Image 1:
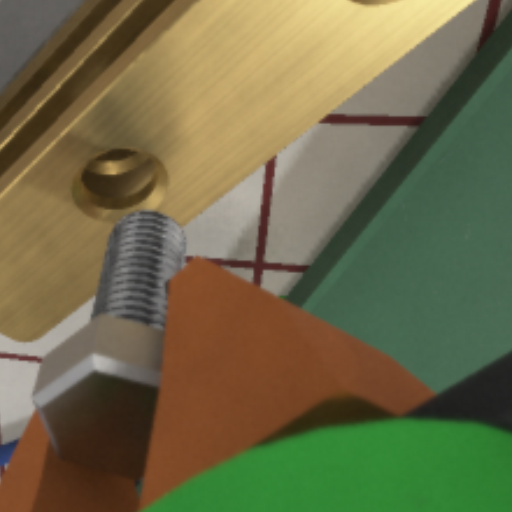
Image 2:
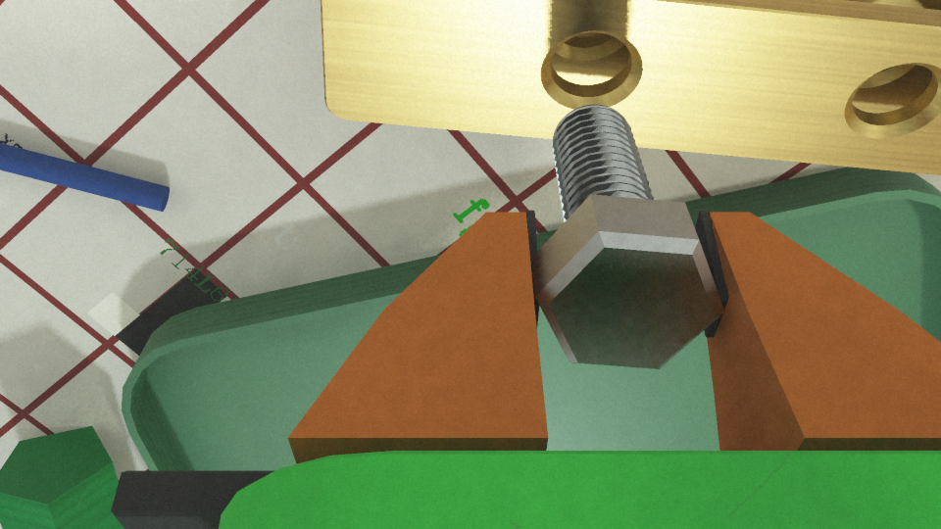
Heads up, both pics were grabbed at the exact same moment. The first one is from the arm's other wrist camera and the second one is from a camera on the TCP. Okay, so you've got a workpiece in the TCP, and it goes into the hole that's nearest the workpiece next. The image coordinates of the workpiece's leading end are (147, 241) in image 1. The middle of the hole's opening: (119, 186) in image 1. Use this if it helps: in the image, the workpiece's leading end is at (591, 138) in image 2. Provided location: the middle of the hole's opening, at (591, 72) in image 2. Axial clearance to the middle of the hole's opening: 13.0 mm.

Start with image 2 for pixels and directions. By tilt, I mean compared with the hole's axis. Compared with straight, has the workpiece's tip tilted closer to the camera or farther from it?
Farther from the camera.
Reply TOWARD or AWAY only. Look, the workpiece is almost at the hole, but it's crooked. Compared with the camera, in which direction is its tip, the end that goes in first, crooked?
AWAY
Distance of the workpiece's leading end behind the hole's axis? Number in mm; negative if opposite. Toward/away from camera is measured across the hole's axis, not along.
5.8
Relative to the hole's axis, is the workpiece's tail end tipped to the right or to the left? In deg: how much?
4 degrees right
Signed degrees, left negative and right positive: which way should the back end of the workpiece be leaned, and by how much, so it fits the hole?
-4°
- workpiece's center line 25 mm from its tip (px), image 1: (135, 315)
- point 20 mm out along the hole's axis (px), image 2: (597, 141)
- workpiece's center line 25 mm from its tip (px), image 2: (607, 206)
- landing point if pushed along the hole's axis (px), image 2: (587, 95)
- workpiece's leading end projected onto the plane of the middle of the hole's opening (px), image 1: (141, 198)
